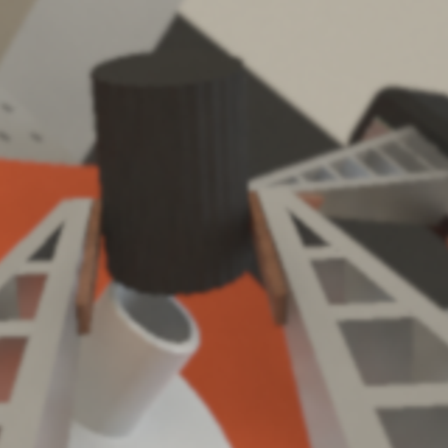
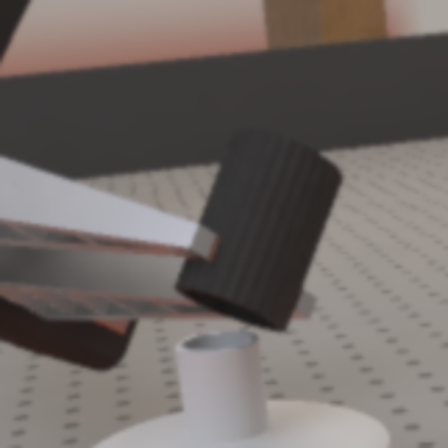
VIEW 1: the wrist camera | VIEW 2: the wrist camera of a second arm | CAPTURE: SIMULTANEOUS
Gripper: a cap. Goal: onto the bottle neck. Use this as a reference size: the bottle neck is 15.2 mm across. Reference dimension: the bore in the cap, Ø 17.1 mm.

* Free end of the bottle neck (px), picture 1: [154, 311]
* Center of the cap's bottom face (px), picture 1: [178, 262]
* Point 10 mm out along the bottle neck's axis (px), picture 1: [192, 257]
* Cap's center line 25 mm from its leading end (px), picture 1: [168, 94]
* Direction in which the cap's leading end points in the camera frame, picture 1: [0.06, 0.96, 0.28]
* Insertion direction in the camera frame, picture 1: [-0.52, 0.80, 0.30]
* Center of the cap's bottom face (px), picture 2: [230, 309]
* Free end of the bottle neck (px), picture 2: [216, 341]
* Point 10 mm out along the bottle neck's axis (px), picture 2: [209, 286]
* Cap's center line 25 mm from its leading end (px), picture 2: [280, 177]
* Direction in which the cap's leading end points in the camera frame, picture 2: [-0.35, 0.94, -0.03]
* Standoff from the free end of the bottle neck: 6.1 mm
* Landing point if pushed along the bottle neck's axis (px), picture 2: [234, 343]
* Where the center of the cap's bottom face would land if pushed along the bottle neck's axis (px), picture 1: [155, 294]
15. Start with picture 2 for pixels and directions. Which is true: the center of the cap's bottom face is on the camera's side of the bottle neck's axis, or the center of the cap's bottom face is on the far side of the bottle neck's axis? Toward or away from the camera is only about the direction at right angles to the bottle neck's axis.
Camera's side
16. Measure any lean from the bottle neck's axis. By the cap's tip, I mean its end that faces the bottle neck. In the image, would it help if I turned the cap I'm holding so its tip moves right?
Yes
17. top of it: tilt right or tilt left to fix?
left
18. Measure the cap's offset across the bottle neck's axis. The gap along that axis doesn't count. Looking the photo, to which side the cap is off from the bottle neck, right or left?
Right
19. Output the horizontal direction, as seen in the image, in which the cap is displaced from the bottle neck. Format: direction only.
right
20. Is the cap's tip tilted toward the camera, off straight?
Yes.
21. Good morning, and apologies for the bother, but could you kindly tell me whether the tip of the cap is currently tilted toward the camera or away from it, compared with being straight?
Toward
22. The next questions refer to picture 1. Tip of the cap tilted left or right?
Right
